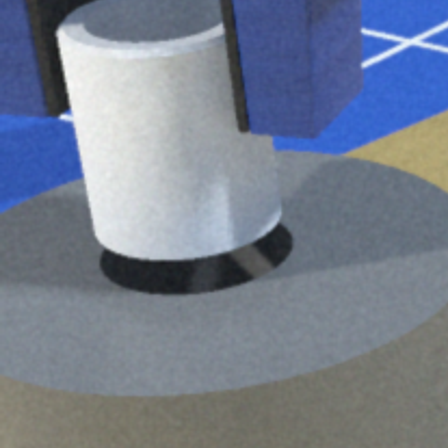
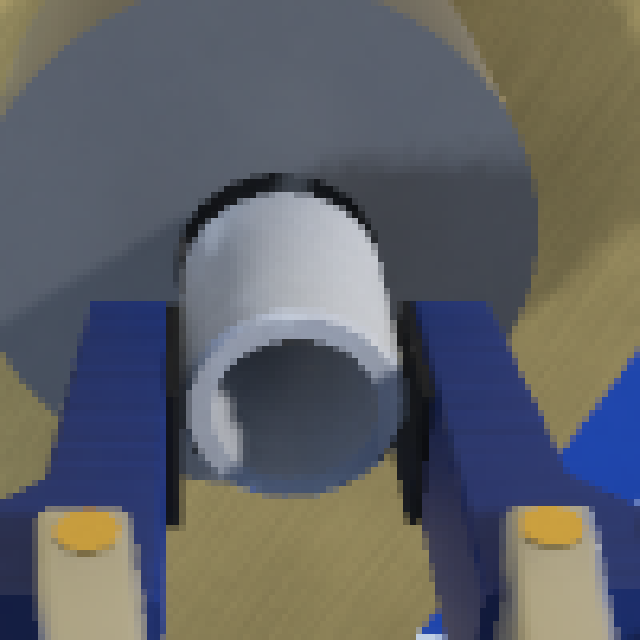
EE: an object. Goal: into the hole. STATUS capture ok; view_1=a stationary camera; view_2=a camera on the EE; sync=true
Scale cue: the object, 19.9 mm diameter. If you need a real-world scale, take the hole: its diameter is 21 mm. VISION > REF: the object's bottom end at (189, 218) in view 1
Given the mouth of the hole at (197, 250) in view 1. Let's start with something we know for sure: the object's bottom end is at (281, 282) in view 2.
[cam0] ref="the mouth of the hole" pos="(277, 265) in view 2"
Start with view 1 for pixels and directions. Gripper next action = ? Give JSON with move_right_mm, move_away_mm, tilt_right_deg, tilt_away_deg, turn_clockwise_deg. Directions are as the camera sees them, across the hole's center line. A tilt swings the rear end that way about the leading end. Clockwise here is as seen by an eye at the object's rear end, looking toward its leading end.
{"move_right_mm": 0.3, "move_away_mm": 0.2, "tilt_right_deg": 0, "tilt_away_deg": 0, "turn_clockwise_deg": 0}
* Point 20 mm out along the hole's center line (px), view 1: (170, 80)
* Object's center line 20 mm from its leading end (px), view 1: (160, 44)
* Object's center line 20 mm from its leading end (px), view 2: (293, 392)
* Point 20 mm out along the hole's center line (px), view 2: (288, 370)
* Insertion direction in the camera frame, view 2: [0.00, -0.48, 0.88]
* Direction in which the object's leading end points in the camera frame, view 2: [0.00, -0.48, 0.88]
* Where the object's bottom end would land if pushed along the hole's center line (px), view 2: (279, 263)
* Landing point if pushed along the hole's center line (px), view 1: (194, 251)
